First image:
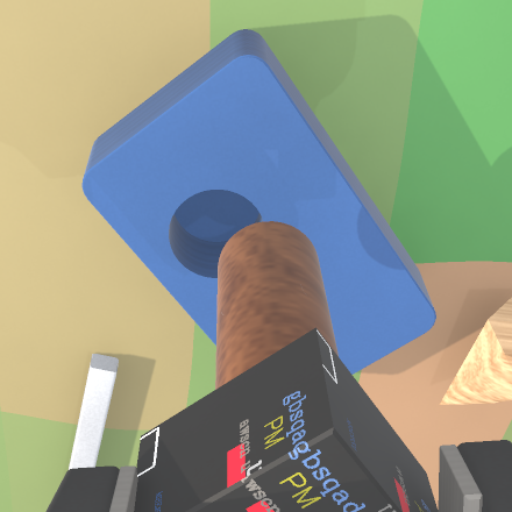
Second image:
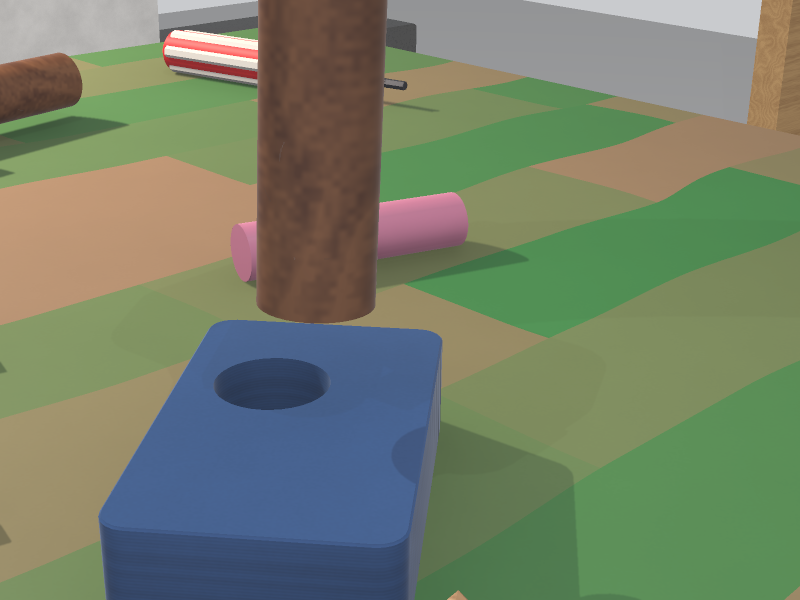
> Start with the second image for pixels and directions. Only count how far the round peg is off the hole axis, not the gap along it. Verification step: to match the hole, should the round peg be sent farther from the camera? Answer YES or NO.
YES
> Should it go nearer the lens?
No
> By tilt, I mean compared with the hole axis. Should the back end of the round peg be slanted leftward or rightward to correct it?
It should be slanted leftward.
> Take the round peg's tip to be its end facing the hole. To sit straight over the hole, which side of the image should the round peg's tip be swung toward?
Right
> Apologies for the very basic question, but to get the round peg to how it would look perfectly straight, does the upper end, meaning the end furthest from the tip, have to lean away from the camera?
No
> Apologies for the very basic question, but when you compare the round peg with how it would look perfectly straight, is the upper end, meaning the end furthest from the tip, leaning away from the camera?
Yes
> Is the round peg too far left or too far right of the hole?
right
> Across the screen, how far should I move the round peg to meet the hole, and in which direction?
9.1 mm to the left
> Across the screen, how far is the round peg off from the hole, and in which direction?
9.1 mm to the right
